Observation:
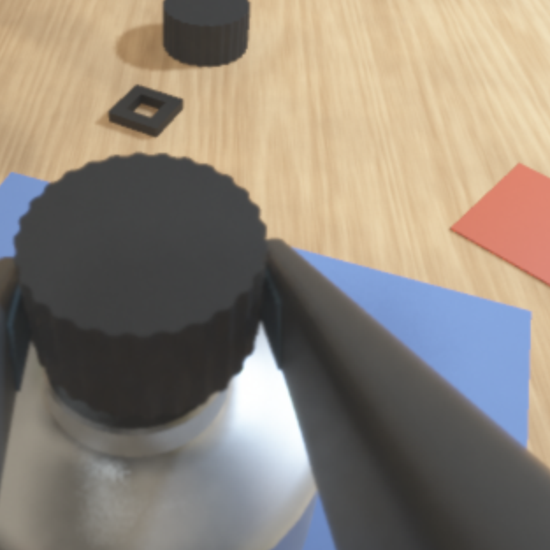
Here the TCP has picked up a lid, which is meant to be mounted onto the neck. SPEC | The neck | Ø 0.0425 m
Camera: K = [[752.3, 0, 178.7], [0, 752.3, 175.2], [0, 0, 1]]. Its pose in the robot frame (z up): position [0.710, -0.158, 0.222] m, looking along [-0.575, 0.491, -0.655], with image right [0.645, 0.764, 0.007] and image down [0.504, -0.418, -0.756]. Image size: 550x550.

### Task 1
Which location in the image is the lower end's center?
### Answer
[145, 316]
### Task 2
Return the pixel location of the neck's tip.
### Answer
[136, 345]
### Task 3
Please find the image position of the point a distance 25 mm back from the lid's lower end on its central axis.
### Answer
[140, 233]
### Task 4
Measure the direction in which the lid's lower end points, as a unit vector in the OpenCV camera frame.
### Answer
[0.01, 0.75, 0.66]
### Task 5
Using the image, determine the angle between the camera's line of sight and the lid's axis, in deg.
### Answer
38.2°
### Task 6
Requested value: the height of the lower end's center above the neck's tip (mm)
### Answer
10 mm
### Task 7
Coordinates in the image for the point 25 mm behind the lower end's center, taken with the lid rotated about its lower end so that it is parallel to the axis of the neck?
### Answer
[142, 233]
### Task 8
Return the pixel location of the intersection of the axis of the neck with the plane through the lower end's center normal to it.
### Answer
[134, 315]
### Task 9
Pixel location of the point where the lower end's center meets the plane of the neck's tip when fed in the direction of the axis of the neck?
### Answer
[146, 346]
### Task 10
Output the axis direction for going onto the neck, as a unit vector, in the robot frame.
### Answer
[0.00, 0.00, -1.00]
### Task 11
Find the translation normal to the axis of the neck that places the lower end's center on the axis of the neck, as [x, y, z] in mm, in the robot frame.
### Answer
[-1.7, -1.6, 0.0]
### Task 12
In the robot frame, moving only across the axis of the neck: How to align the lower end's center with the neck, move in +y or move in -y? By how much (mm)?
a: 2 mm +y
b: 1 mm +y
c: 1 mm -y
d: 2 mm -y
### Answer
d
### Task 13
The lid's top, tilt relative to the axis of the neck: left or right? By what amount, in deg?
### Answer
left, 0.9°
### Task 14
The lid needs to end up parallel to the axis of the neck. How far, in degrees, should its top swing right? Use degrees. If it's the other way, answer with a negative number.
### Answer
+0.9
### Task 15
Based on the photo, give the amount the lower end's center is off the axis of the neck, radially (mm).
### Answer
2 mm
